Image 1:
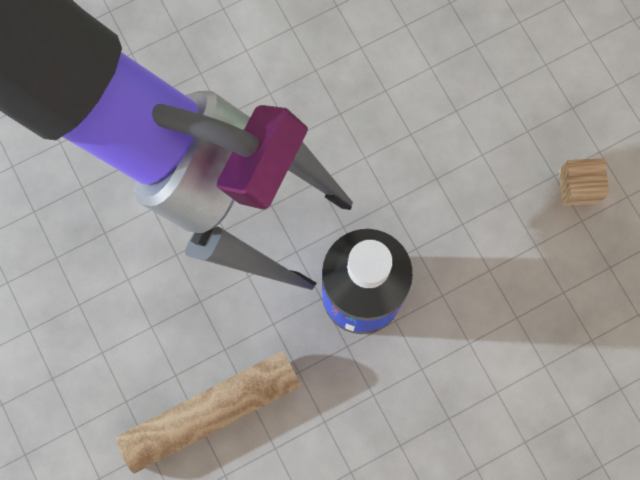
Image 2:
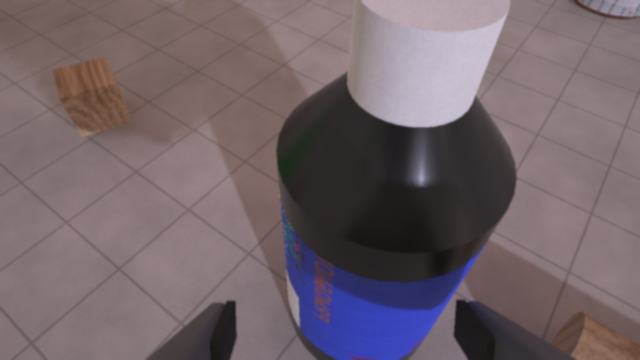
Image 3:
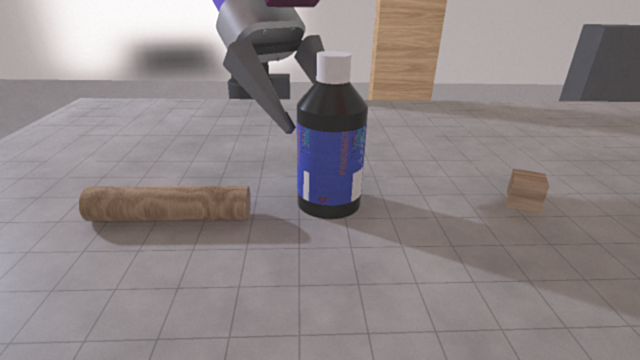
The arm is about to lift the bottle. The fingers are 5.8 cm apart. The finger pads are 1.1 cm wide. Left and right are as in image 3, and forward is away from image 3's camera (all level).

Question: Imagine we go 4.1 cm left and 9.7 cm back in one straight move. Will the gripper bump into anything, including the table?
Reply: Yes.
